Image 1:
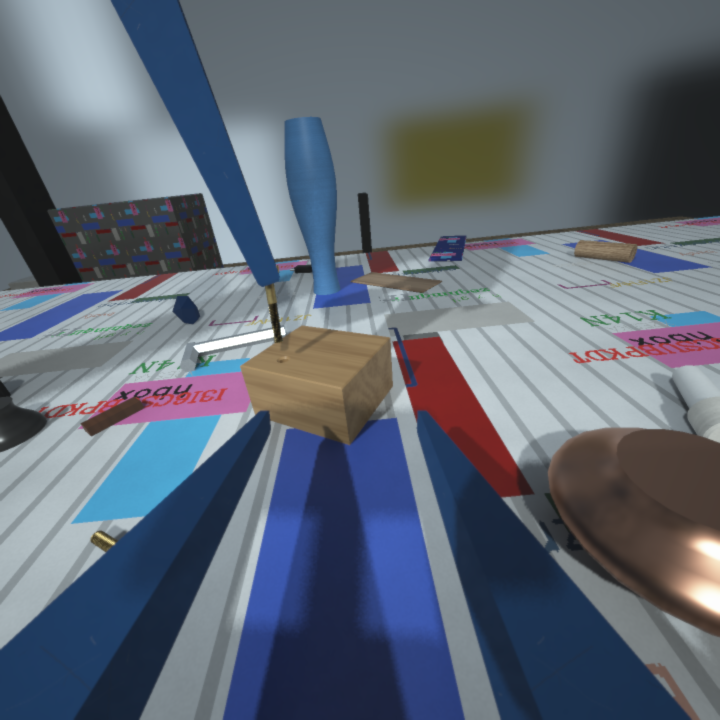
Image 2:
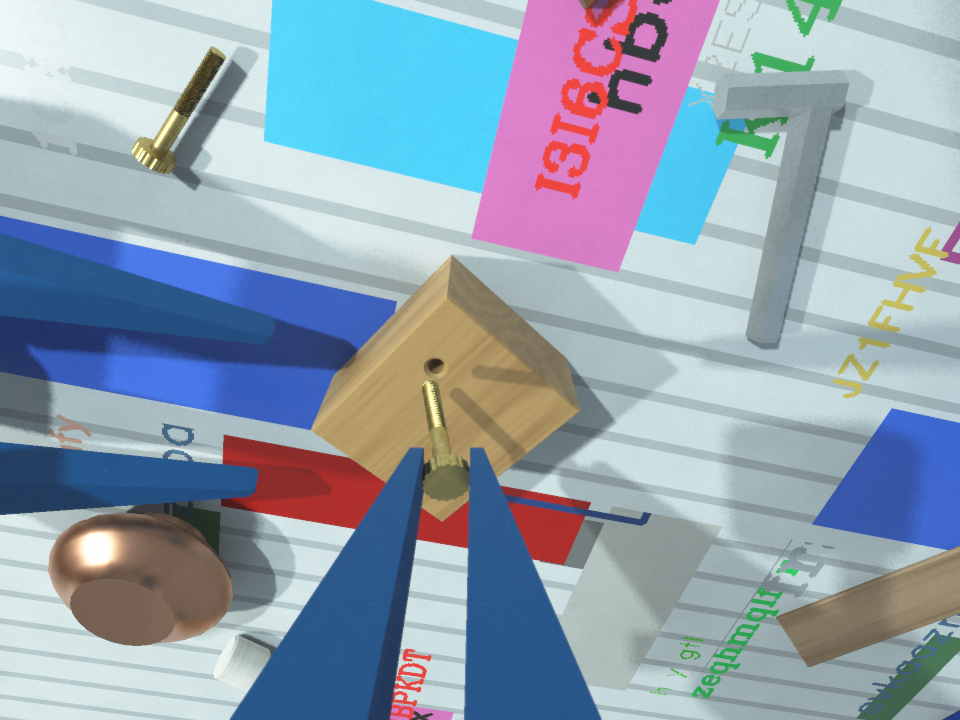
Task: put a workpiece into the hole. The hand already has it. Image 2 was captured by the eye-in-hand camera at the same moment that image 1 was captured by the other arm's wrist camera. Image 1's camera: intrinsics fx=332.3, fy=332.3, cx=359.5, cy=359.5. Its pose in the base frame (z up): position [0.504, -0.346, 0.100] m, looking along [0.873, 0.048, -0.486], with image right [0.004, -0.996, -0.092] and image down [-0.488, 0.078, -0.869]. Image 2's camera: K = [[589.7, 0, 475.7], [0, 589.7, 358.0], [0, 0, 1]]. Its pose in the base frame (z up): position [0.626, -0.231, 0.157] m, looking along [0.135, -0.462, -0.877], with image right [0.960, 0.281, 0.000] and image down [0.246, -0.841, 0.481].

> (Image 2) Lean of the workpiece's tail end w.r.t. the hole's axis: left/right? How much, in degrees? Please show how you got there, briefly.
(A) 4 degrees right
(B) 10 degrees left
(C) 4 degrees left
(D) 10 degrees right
Tip at (430, 386)
30 mm back along its center line: (445, 475)
If it were straight, that would be at (419, 469)
The difference has a component of 27.0 px right
At about 5.21 px/mm, that's 27.0 / 5.21 = 5.2 mm
Its tail end leans asin(5.2 / 30) = 10° that way, so its tip points left
Answer: D

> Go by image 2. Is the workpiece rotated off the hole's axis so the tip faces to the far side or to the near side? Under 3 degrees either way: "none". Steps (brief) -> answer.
Tip at (430, 386)
30 mm back along its center line: (445, 475)
If it were straight, that would be at (419, 469)
The difference has a component of 4.6 px to the far side
At about 4.08 px/mm, that's 4.6 / 4.08 = 1.1 mm
Its tail end leans asin(1.1 / 30) = 2° that way, so its tip points to the near side
Answer: none

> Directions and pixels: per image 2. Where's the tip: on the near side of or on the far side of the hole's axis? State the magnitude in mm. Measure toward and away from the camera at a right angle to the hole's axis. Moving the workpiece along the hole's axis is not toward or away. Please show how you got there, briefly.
Image 2: tip at (430, 386), hole at (436, 368)
Image 1: tip at (278, 341), hole at (283, 359)
Let g be the gap along the axis, d the offset away from image 2's camera, and s the offset to the right in image 2
s ≈ -0.9 mm
In image 2 it looks 4.5 mm out along the axis: 0.5 g + 0.87 d + 0.01 s = 4.5
In image 1 it looks 8.0 mm out along the axis: 0.89 g - 0.07 d + 0.45 s = 8.0
Solving: g = 9.4 mm, d = -0.2 mm
Answer: 0.2 mm to the near side
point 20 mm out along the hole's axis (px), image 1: (274, 318)
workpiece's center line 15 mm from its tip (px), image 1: (273, 308)
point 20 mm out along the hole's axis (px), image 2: (430, 413)
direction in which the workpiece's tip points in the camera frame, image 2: [-0.17, -0.53, 0.83]
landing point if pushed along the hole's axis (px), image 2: (432, 367)
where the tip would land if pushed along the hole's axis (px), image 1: (283, 360)

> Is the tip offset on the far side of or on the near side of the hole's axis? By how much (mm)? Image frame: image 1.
0.8 mm to the near side

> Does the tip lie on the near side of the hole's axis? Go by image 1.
yes
